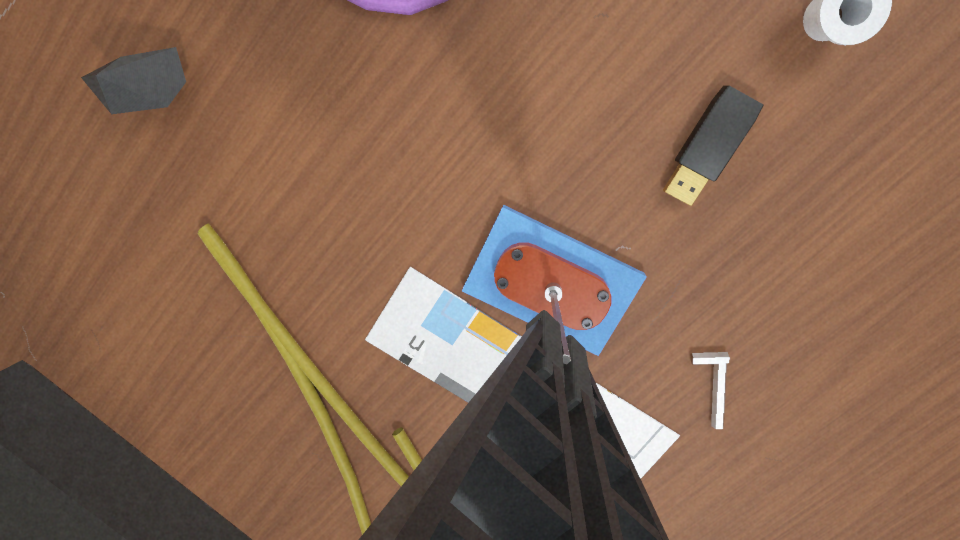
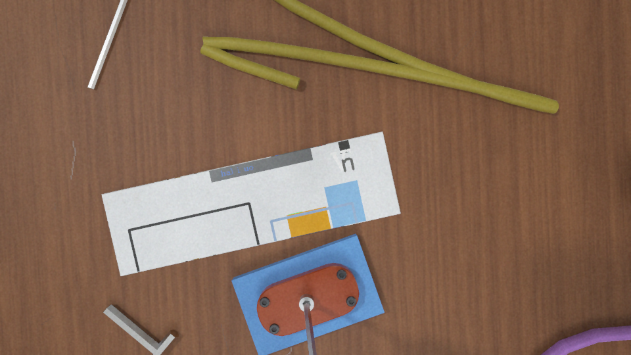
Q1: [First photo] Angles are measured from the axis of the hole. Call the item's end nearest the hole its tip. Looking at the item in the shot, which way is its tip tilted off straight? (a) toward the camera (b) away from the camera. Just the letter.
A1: b
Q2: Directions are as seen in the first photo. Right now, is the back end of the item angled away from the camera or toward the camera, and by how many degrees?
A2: Toward the camera, 6.8 degrees
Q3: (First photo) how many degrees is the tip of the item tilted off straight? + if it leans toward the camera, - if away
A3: -6.8°
